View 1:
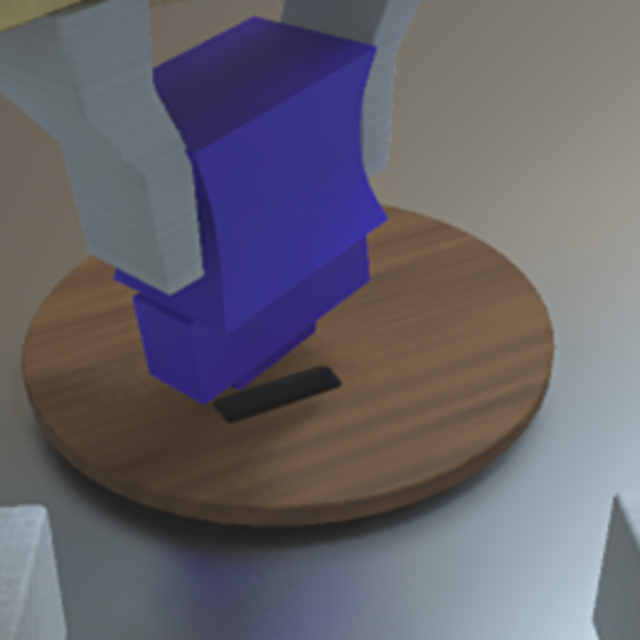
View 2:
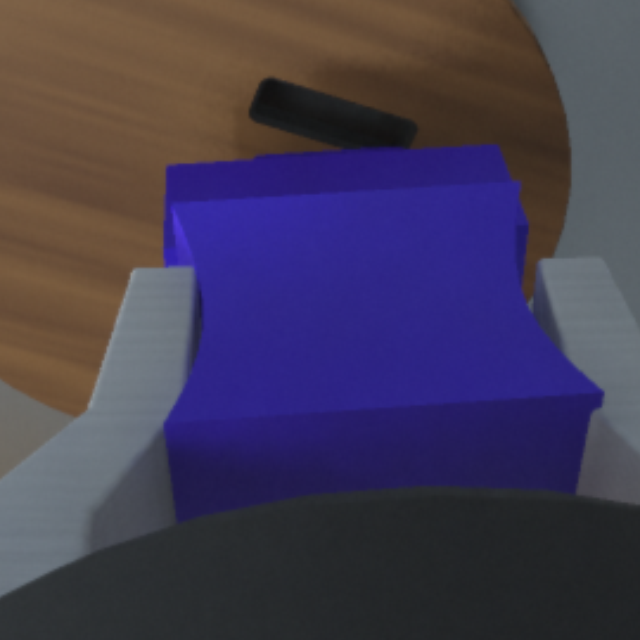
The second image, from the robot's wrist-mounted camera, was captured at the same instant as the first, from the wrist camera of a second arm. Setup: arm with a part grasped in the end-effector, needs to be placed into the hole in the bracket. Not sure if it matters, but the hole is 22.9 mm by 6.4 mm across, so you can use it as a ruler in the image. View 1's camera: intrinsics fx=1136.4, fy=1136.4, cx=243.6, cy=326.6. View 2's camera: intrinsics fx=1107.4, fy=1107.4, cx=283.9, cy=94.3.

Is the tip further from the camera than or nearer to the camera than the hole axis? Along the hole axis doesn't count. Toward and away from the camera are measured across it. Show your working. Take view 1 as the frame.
View 1: tip at [267, 355], hole at [278, 393]
View 2: tip at [328, 166], hole at [333, 121]
Let g be the gap along the axis, d the offset away from view 1's camera, and s the offset to the right in view 1
s ≈ -1.5 mm
In view 1 it looks 7.3 mm out along the axis: 0.78 g + 0.62 d = 7.3
In view 2 it looks -1.1 mm across the axis (right is positive): -0.73 d - 0.68 s = -1.1
Solving: g = 7.1 mm, d = 2.9 mm
So: further

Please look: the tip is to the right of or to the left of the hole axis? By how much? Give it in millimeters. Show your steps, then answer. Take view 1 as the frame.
Tip at [267, 355], hole at [278, 393]
Gap along the axis ≈ 7.0 mm
Pushed straight in, it lands at [269, 384]
Its miss has a component of 7.7 px to the left
Scale that way ≈ 5.25 px/mm
Offset = 7.7 / 5.25 = 1.5 mm
So: 1.5 mm left

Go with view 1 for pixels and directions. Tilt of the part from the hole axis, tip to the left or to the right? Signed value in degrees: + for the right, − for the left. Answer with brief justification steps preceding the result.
Tip at [267, 355]
50 mm back along its center line: [232, 113]
If it were straight, that would be at [252, 108]
The difference has a component of 19.7 px to the left
At about 6.16 px/mm, that's 19.7 / 6.16 = 3.2 mm
Its back end leans asin(3.2 / 50) = 4° that way, so its tip points to the right
So: 4

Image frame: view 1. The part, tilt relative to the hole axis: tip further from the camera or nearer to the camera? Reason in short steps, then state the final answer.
Tip at [267, 355]
50 mm back along its center line: [232, 113]
If it were straight, that would be at [252, 108]
The difference has a component of 3.4 px nearer to the camera
At about 2.58 px/mm, that's 3.4 / 2.58 = 1.3 mm
Its back end leans asin(1.3 / 50) = 1° that way, so its tip points further from the camera
So: further

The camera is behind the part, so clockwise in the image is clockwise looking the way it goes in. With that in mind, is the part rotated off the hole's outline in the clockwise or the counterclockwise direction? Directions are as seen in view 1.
It's rotated off in the counterclockwise direction.

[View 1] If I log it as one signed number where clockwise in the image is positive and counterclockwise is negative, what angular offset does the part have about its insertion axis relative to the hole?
-22°
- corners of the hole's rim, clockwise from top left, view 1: [215, 402], [324, 367], [339, 384], [229, 421]
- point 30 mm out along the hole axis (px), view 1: [270, 258]
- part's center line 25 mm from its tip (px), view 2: [348, 287]
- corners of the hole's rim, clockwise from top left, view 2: [266, 80], [414, 126], [397, 160], [252, 116]
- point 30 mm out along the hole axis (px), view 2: [342, 253]
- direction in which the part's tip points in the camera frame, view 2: [-0.06, -0.54, 0.84]
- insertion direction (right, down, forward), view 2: [0.00, -0.52, 0.85]
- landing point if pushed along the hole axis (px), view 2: [327, 138]

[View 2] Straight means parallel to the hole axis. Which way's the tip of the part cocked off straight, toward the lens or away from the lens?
Toward

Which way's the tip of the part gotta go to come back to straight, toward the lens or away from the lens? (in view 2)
Away
